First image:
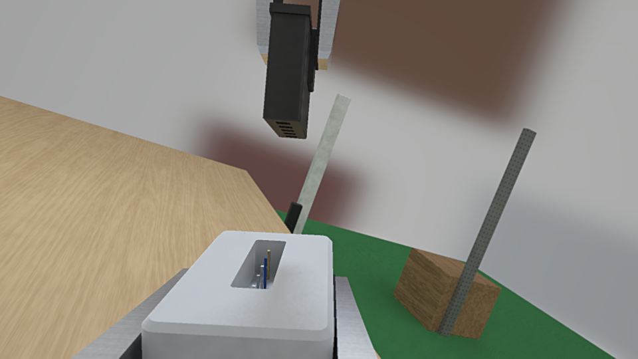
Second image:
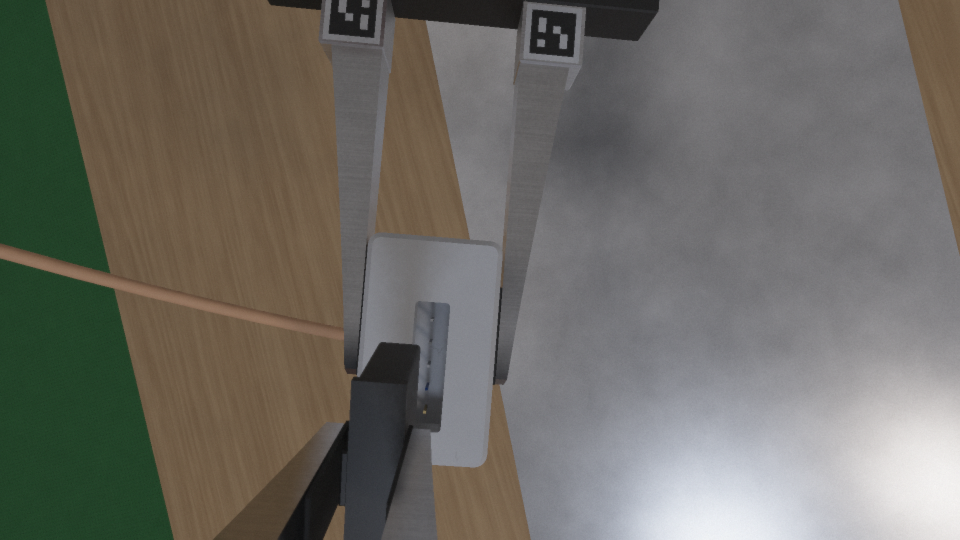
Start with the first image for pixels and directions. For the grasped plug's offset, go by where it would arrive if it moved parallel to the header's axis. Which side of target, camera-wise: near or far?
Far.

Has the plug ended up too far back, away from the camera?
Yes

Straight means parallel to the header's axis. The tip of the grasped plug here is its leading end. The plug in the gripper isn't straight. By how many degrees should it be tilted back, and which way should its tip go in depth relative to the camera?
10.8°, tip away from the camera

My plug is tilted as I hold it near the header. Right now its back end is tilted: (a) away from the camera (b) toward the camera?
a

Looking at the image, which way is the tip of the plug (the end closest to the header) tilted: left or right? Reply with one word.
left

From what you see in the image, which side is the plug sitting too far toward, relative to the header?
The right

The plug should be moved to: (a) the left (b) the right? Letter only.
a

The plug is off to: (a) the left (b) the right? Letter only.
b
